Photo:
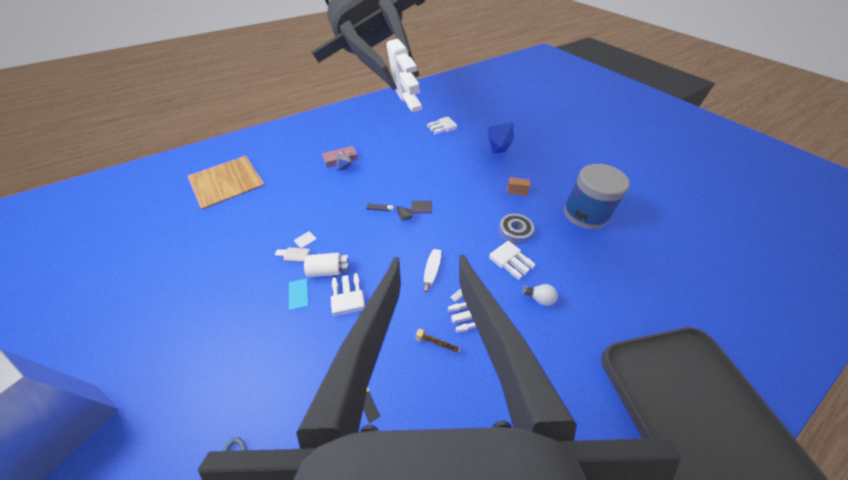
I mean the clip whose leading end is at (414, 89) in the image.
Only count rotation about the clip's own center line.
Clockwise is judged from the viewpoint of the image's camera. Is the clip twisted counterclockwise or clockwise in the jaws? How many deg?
16° clockwise

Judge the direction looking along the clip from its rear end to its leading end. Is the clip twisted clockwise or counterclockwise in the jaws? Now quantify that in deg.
16° counterclockwise

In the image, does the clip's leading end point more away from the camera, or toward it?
Toward

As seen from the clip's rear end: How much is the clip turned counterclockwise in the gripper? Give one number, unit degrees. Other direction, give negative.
+16
